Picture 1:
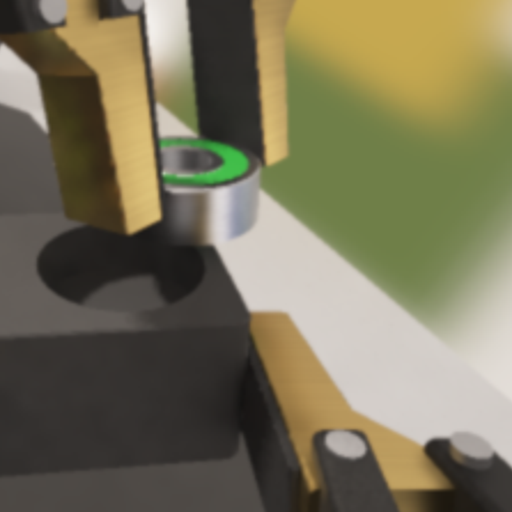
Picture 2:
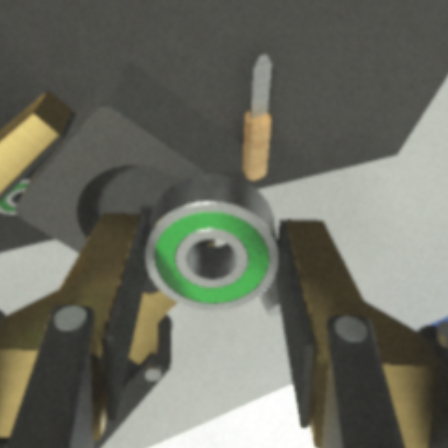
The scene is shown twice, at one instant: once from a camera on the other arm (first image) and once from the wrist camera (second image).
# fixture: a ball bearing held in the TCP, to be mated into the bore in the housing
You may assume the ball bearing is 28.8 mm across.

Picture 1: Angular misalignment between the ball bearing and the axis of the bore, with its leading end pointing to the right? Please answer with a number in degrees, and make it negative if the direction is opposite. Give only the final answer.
1.9
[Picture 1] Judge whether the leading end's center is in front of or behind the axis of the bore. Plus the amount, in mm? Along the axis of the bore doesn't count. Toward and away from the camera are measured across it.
behind, 14.0 mm
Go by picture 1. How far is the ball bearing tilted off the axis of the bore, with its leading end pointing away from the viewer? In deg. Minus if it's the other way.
-1.0
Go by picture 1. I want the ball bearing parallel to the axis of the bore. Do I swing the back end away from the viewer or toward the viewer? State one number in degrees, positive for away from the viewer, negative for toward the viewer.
-1.0
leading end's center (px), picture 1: x=182, y=209
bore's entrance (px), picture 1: x=120, y=261
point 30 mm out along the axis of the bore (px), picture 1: x=124, y=97
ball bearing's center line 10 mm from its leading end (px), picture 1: x=182, y=161
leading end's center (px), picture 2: x=212, y=227
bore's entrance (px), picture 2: x=138, y=216
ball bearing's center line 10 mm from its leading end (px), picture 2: x=211, y=258
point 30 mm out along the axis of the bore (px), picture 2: x=115, y=325
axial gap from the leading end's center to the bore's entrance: 3.7 mm
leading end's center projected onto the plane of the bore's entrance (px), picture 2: x=212, y=216
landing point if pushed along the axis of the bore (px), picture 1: x=181, y=226
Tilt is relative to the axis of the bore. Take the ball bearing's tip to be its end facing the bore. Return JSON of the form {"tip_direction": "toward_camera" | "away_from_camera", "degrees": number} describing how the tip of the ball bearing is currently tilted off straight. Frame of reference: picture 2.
{"tip_direction": "away_from_camera", "degrees": 2.0}
